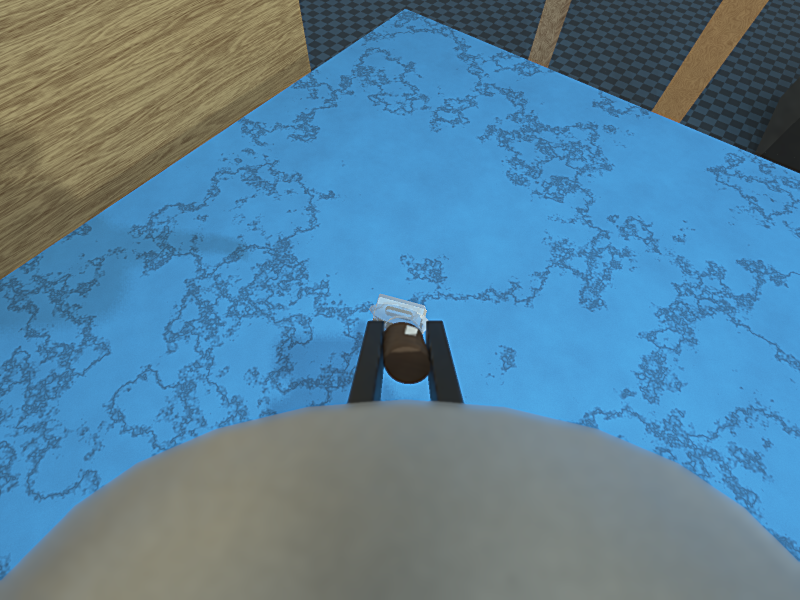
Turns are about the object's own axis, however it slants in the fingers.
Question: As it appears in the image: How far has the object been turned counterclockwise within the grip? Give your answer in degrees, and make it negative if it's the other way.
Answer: -16

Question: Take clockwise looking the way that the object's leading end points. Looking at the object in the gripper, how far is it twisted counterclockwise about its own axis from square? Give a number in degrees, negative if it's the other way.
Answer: -16
